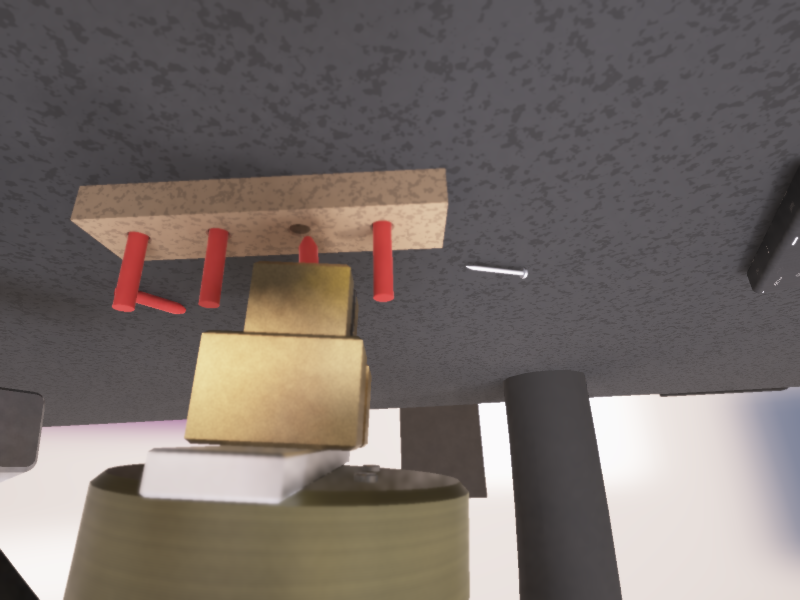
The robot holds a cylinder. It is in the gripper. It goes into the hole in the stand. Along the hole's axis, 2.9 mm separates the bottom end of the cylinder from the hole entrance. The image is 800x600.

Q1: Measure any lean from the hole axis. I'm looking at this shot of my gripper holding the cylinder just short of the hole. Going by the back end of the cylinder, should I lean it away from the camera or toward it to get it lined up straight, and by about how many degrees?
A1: Away from the camera, 7.8°

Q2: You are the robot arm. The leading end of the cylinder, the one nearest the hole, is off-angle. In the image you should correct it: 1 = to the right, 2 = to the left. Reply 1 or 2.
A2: 1

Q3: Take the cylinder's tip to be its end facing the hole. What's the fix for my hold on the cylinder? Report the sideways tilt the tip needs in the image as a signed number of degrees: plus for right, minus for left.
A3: 4.4°
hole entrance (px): (299, 230)
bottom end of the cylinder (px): (307, 238)
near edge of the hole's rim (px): (300, 225)
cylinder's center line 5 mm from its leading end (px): (308, 252)
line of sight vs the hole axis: 59.8°
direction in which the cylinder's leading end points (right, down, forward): [-0.13, -0.87, 0.48]
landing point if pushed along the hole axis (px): (308, 230)
